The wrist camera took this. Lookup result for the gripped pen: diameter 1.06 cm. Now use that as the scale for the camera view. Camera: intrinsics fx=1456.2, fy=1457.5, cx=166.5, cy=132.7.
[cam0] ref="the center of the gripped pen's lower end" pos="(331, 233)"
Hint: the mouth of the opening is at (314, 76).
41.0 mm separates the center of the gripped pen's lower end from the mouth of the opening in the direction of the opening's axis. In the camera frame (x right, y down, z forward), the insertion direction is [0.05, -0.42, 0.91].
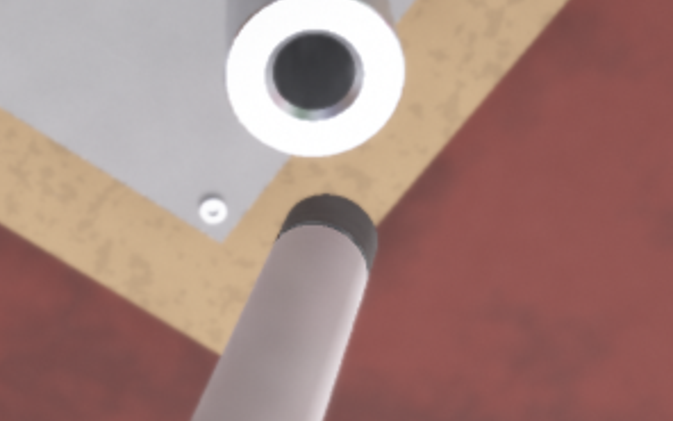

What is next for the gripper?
Swing the gripped pen's back end 13° right and 4° to the far side, pivoting on its leading end. Shift the gripped pen 2 mm to the near side. Then slide it straight in.
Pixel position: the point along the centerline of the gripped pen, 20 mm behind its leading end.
(296, 322)
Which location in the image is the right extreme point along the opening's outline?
(355, 71)
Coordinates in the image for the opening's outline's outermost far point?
(318, 113)
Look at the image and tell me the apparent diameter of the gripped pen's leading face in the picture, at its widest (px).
78
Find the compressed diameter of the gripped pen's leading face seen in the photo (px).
68
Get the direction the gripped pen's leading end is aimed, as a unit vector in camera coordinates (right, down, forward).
[0.27, -0.37, 0.89]
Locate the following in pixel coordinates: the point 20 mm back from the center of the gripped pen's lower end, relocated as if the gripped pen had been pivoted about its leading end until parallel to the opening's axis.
(342, 332)
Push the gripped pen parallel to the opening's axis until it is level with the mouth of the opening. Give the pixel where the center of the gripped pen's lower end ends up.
(314, 88)
